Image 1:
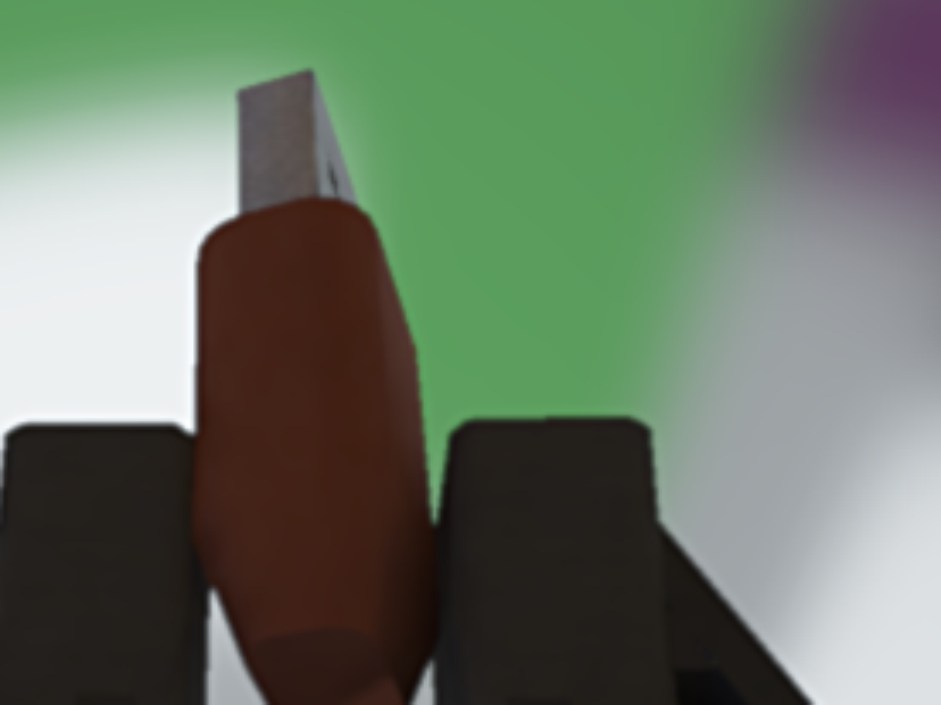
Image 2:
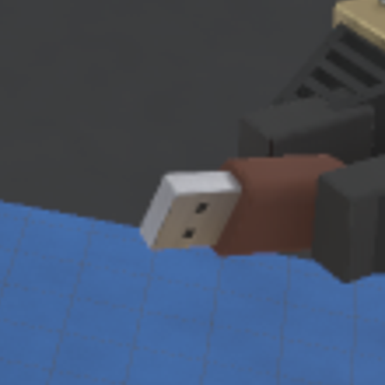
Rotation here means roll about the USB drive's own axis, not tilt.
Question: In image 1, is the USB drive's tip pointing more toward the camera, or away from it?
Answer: Away

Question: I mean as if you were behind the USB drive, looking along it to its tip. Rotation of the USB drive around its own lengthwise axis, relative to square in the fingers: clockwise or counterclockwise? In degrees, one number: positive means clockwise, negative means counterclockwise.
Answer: -15

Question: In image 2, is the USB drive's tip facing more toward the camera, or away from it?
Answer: Toward

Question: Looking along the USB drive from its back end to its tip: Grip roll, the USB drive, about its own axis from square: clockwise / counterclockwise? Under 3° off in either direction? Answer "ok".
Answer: Counterclockwise

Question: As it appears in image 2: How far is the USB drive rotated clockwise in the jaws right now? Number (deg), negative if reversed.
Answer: 15
